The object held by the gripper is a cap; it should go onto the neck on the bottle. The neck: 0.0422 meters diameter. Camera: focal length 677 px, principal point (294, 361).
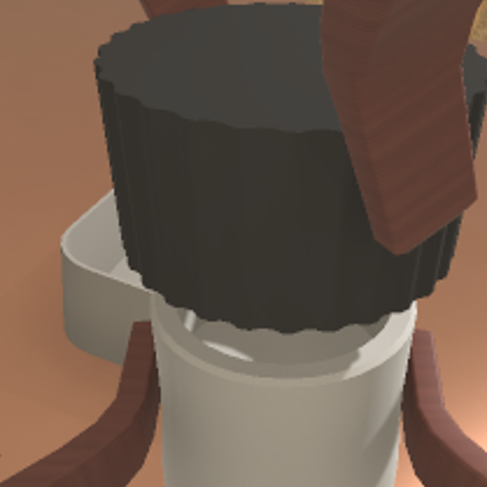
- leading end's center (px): (289, 231)
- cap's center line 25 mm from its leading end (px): (294, 55)
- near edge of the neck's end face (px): (281, 378)
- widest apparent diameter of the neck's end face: 257 px
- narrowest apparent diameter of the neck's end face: 150 px
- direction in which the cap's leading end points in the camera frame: [-0.03, 0.75, 0.66]
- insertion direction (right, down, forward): [-0.03, 0.75, 0.66]
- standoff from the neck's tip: 11 mm
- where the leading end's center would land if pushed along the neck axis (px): (287, 291)

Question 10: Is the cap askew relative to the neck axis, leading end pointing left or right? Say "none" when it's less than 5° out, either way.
none

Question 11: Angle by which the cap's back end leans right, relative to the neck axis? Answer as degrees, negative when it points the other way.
0.0
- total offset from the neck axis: 1 mm
